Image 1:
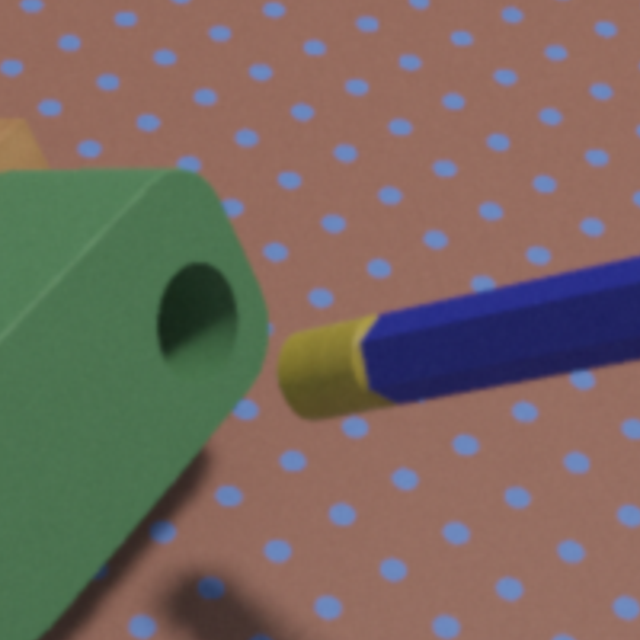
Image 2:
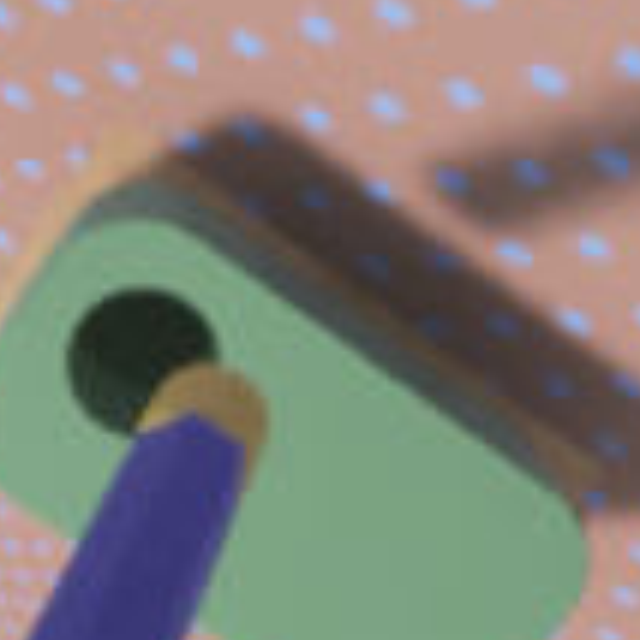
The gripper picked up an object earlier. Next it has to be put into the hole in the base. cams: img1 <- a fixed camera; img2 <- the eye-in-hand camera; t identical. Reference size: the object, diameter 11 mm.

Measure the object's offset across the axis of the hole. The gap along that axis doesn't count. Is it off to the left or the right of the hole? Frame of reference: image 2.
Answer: right
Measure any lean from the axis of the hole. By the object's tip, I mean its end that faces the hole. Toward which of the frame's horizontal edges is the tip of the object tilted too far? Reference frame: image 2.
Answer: Toward the top edge
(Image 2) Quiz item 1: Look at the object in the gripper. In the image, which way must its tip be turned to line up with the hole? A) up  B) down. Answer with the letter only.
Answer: B
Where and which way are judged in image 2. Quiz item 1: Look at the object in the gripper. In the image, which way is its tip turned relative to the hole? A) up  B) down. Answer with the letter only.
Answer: A
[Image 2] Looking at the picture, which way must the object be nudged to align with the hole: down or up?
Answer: Up
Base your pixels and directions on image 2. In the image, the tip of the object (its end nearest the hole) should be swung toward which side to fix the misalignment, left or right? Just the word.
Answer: left
